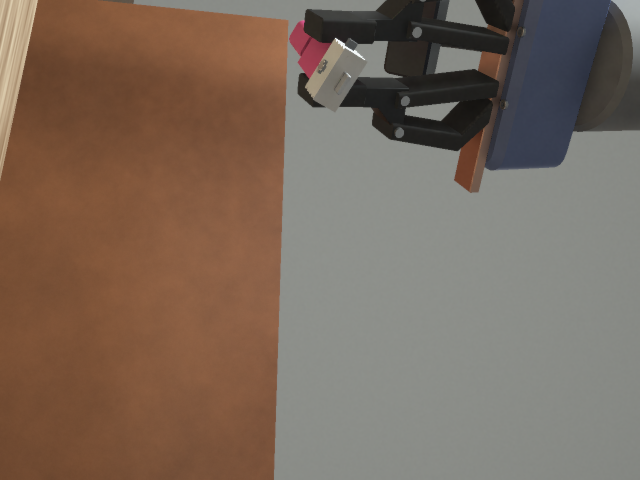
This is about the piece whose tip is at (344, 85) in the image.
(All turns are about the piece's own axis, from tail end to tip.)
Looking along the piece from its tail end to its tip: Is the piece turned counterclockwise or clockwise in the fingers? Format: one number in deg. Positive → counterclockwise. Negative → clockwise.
26
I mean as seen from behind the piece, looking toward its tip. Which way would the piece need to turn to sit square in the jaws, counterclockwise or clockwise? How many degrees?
clockwise, 26°
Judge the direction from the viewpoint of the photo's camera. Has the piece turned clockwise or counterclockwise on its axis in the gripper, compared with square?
clockwise
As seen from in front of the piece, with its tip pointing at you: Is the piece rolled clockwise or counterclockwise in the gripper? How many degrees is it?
clockwise, 26°
